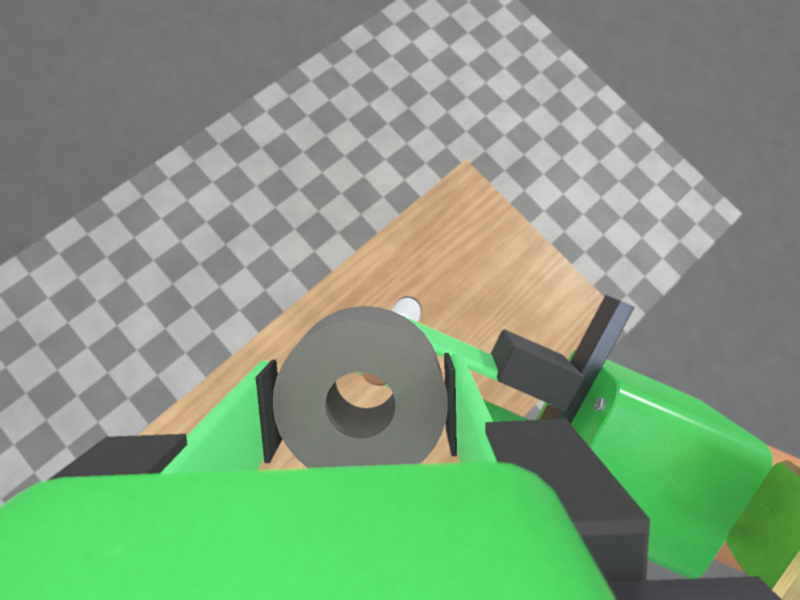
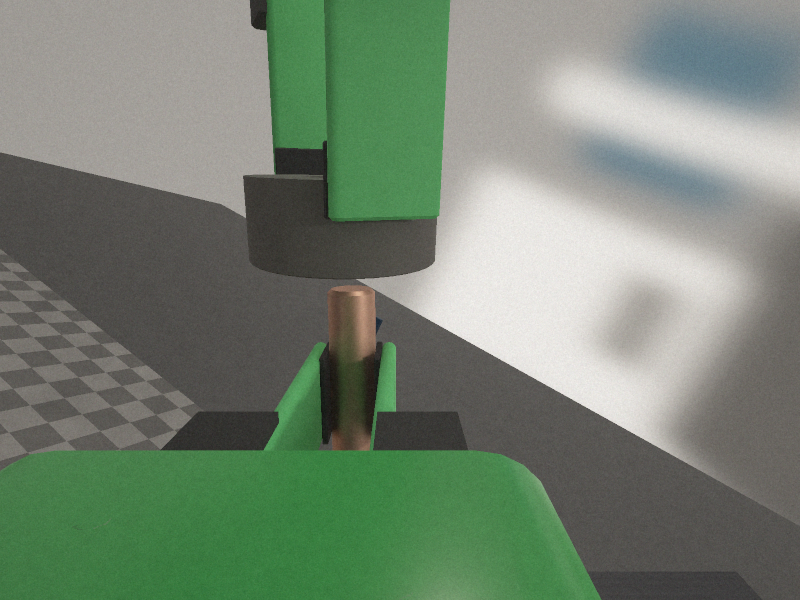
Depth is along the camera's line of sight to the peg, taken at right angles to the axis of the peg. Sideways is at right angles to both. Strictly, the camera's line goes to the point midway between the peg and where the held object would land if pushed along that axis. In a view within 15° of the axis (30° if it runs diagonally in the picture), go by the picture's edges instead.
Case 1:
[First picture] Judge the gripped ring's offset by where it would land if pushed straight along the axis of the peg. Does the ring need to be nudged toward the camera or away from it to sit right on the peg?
Toward it

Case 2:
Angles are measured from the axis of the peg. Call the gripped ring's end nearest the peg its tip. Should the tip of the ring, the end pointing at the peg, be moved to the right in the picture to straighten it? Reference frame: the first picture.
Yes

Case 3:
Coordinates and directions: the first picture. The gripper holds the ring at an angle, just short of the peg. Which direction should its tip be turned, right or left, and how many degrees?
Right, 6 degrees

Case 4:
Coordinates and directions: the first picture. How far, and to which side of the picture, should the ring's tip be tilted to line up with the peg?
6° to the right

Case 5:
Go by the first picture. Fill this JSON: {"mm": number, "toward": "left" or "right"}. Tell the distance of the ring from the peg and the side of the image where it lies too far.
{"mm": 1.9, "toward": "left"}

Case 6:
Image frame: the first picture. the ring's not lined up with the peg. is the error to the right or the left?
to the left

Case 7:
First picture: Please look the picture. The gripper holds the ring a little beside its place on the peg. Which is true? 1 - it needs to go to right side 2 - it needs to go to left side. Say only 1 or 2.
1
